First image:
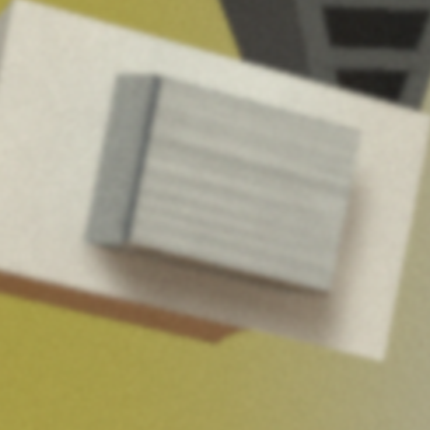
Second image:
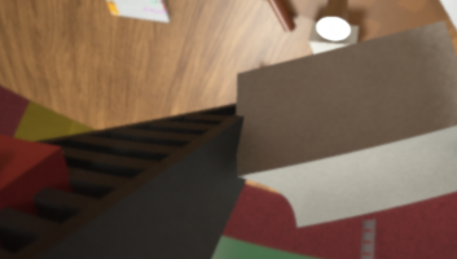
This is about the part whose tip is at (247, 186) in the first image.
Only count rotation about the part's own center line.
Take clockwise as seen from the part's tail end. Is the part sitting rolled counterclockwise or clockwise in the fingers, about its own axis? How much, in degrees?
counterclockwise, 12 degrees
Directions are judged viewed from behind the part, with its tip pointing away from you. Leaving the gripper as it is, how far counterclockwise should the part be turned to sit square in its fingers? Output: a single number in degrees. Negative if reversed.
-12
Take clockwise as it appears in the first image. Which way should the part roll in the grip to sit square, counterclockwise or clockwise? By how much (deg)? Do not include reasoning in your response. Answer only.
counterclockwise, 12 degrees
